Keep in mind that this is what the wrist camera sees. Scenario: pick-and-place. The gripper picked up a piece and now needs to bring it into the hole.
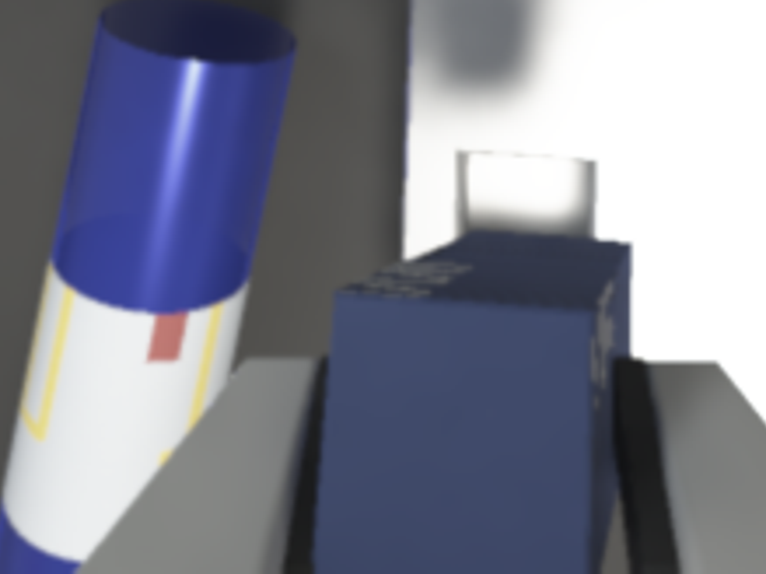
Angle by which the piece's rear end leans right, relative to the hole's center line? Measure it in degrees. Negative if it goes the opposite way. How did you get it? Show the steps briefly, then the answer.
Tip at (551, 322)
30 mm back along its center line: (499, 392)
If it were straight, that would be at (545, 569)
The difference has a component of 56.0 px left
At about 15.71 px/mm, that's 56.0 / 15.71 = 3.6 mm
Its rear end leans asin(3.6 / 30) = 7° that way, so its tip points right
=> -7
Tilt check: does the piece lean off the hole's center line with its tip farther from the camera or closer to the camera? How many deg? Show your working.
Tip at (551, 322)
30 mm back along its center line: (499, 392)
If it were straight, that would be at (545, 569)
The difference has a component of 152.3 px closer to the camera
At about 15.44 px/mm, that's 152.3 / 15.44 = 9.9 mm
Its rear end leans asin(9.9 / 30) = 19° that way, so its tip points farther from the camera
=> 19° farther
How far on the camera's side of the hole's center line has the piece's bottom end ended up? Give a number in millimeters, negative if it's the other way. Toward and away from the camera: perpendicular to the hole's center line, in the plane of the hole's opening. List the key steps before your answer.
Tip at (551, 322), hole at (525, 225)
Gap along the axis ≈ 32.5 mm
Pushed straight in, it lands at (555, 177)
Its miss has a component of 50.5 px closer to the camera
Scale that way ≈ 8.52 px/mm
Offset = 50.5 / 8.52 = 5.9 mm
=> +5.9
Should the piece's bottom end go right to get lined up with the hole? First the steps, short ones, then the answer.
Tip at (551, 322), hole at (525, 225)
Gap along the axis ≈ 32.5 mm
Pushed straight in, it lands at (555, 177)
Its miss has a component of 27.6 px right
Scale that way ≈ 8.62 px/mm
Offset = 27.6 / 8.62 = 3.2 mm
=> no
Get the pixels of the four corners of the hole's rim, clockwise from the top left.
(462, 156), (593, 164), (588, 294), (457, 285)
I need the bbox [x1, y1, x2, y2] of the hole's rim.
[457, 156, 593, 294]
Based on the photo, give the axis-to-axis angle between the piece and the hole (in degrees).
20
